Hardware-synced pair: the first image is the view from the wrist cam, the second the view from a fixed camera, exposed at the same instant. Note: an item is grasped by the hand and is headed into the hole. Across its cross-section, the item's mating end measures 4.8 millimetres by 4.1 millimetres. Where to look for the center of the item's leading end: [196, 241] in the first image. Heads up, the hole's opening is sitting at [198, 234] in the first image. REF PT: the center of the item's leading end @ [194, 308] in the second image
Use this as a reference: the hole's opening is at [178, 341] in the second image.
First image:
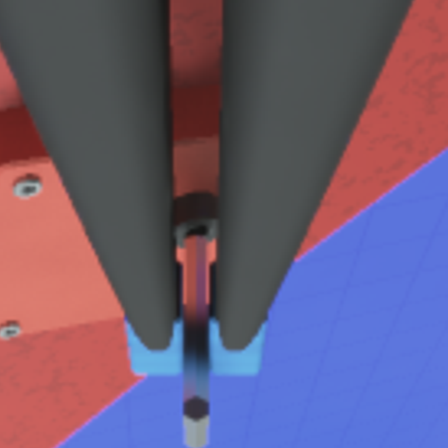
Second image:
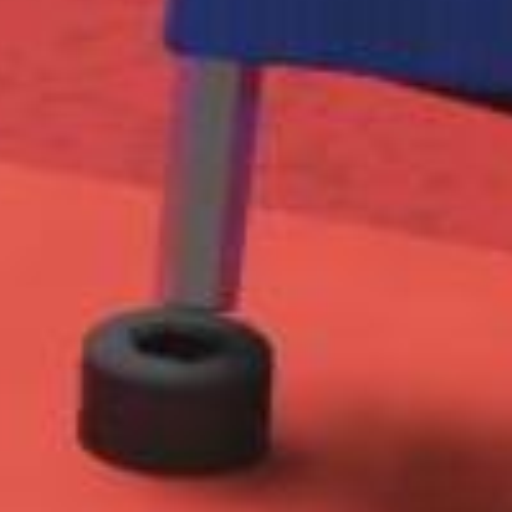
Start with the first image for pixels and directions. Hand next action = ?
Tilt the item's rear end 16° right and 4° away from the camera, pivoting on its leading end. Turn it 12° clockwise, as seen from its rear end. Shift the item 0.8 mm right and 0.8 mm away from the camera. Then push it straight in.
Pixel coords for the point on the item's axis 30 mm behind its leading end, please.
[196, 395]
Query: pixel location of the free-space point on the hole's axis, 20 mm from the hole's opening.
[230, 330]
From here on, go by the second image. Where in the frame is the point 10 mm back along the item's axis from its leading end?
[213, 121]
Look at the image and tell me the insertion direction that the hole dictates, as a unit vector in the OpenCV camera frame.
[-0.06, 0.83, 0.56]
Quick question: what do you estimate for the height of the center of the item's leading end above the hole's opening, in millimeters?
1.6 mm
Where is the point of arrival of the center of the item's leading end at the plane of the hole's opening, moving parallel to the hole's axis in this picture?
[192, 336]
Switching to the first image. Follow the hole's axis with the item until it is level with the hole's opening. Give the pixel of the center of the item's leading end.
[193, 233]
